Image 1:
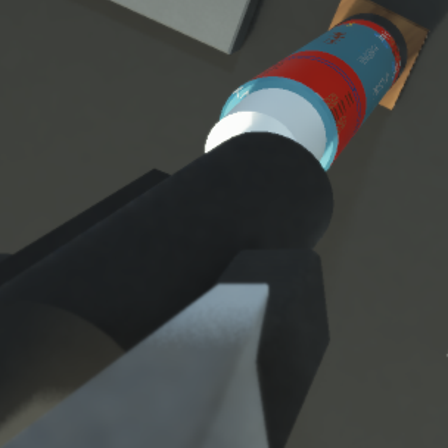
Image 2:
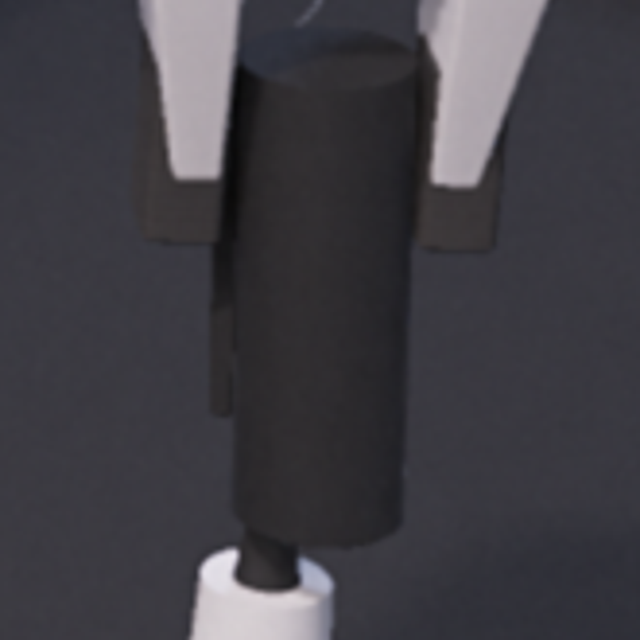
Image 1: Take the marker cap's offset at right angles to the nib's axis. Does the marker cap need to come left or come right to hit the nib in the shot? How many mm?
Left, 4 mm

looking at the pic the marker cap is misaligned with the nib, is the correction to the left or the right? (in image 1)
to the left

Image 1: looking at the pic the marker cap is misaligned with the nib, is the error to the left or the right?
to the right

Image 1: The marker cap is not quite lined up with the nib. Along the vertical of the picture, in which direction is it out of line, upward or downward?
Downward

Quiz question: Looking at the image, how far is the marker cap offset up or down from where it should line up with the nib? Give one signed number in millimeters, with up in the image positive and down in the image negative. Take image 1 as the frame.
-3 mm

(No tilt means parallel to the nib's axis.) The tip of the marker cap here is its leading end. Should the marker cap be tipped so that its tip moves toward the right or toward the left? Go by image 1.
Its tip should move toward the left.
